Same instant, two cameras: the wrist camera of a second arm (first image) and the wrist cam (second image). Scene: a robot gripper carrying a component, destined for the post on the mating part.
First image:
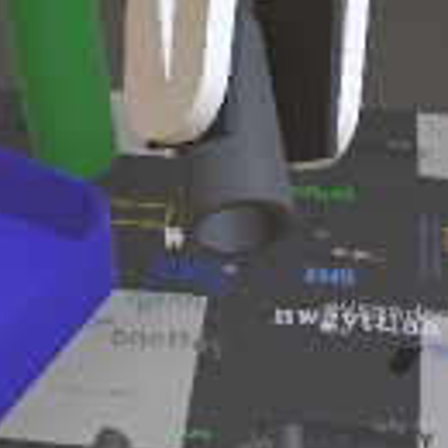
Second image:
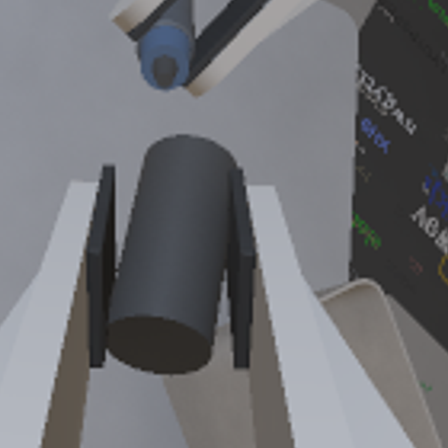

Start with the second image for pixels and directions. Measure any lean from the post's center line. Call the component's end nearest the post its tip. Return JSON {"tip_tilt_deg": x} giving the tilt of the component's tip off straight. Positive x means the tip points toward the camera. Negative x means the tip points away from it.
{"tip_tilt_deg": 23.7}

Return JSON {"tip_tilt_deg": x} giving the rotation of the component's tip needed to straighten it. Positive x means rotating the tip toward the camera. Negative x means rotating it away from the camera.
{"tip_tilt_deg": -23.7}
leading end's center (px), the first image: [239, 229]
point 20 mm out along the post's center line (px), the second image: [162, 118]
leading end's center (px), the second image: [190, 167]

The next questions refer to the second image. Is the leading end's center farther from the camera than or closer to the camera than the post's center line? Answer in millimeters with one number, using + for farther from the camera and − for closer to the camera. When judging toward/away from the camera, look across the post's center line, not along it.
5.9

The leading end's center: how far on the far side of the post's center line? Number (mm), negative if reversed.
5.9

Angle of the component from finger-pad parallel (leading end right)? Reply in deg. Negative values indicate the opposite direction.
7.9
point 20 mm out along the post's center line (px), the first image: [292, 282]
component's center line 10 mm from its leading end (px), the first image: [231, 171]

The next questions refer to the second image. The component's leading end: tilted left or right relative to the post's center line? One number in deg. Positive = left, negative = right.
-8.1

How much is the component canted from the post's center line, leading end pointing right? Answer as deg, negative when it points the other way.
8.1

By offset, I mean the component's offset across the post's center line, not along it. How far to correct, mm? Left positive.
4.9 mm

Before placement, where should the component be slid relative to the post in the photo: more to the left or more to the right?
It should be slid more to the left.
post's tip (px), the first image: [288, 424]
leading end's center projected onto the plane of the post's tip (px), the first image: [234, 422]
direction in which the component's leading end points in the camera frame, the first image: [0.15, 0.92, -0.38]
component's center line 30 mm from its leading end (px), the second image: [163, 313]
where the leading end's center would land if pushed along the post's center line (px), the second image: [189, 109]
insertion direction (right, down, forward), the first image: [-0.03, 1.00, 0.01]
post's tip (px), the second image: [164, 80]
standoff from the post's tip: 27.4 mm

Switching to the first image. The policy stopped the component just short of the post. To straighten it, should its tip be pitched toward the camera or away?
Its tip should be pitched away from the camera.

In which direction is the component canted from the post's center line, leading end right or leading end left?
right
